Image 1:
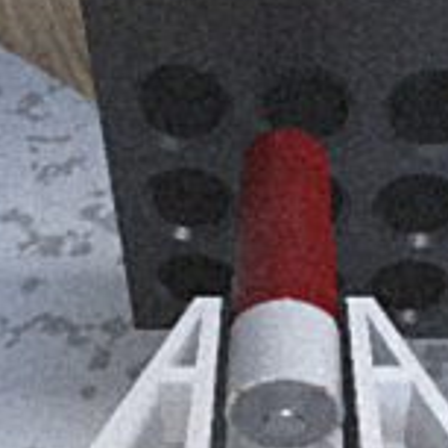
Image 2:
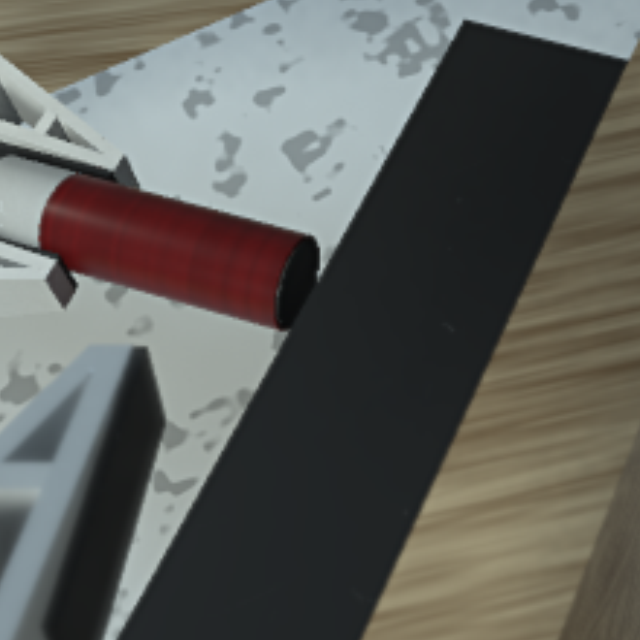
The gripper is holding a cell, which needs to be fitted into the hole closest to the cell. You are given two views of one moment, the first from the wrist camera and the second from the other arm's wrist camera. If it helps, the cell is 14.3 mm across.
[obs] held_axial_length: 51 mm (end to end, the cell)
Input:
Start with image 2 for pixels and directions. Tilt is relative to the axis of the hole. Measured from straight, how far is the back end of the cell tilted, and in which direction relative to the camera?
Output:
2°, toward the camera
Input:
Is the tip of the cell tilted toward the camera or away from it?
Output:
away
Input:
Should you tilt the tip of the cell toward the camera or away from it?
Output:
toward
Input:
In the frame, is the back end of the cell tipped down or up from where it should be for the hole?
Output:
down
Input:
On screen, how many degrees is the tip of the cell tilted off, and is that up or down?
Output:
2°, up
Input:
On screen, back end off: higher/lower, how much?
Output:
Lower, 2°
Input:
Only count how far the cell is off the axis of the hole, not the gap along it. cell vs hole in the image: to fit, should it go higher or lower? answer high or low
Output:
low
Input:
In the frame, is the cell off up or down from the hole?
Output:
up
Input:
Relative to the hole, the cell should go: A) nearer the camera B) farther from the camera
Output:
A
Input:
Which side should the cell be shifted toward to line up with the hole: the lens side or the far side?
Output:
the lens side
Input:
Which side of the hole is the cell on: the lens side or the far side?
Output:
the far side
